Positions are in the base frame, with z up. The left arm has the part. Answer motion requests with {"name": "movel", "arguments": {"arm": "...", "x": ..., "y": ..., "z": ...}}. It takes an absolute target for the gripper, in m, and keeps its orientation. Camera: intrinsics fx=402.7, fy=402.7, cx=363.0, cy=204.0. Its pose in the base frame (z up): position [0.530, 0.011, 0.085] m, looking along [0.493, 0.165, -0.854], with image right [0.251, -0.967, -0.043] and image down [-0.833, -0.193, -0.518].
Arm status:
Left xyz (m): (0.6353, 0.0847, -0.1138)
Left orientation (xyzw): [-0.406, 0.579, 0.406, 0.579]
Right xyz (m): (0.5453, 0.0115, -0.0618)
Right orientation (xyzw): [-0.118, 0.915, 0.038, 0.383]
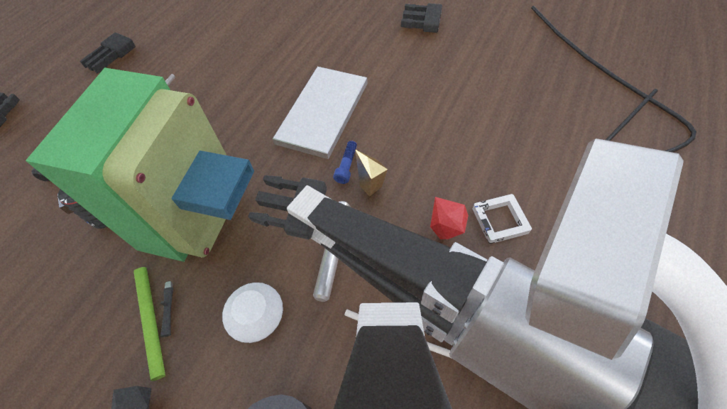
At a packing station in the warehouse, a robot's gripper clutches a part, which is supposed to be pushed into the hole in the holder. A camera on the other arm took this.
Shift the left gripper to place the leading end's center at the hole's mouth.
{"name": "movel", "arguments": {"arm": "left", "x": 0.6352, "y": 0.0946, "z": -0.1076}}
